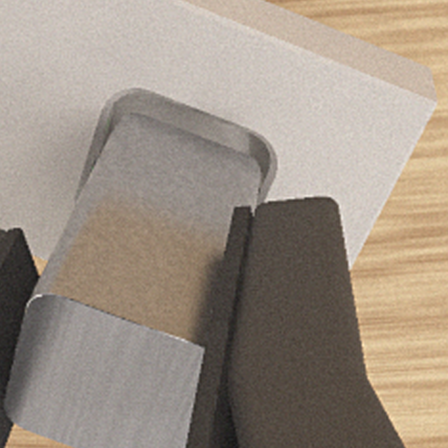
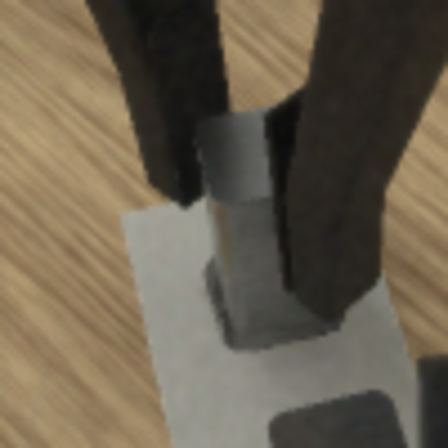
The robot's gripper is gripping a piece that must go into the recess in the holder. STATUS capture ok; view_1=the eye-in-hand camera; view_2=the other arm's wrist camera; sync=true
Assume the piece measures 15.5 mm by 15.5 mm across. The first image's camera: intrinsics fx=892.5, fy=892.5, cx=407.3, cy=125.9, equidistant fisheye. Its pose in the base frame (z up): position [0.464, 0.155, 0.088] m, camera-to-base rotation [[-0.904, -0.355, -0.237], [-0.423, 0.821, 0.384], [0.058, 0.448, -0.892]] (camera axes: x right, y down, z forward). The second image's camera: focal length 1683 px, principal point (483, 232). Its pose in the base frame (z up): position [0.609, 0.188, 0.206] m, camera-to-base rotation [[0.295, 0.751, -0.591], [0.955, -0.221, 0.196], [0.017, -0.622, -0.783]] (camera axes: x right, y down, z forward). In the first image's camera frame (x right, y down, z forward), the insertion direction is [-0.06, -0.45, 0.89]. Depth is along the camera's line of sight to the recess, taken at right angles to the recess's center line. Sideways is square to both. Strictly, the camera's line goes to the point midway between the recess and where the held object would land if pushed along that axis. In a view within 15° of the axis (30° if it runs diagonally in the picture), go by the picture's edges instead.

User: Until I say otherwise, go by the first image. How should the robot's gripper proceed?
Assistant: It's lined up and straight, so push it straight in.
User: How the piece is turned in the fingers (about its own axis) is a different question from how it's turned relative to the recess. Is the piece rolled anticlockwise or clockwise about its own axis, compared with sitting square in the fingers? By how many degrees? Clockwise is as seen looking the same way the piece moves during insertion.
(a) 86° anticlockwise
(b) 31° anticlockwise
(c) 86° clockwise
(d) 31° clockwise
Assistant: d
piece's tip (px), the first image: (171, 195)
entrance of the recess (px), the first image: (172, 186)
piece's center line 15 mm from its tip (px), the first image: (142, 283)
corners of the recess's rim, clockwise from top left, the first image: (117, 85), (280, 147), (223, 276), (74, 221)
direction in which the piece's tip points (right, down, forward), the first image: [-0.05, -0.45, 0.89]
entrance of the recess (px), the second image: (276, 291)
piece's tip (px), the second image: (276, 284)
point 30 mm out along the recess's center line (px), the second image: (258, 155)
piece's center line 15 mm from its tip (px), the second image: (269, 219)
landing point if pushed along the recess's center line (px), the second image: (277, 290)
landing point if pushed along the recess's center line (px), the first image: (173, 188)
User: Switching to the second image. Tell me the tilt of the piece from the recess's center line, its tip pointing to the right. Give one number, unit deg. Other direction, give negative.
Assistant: 0
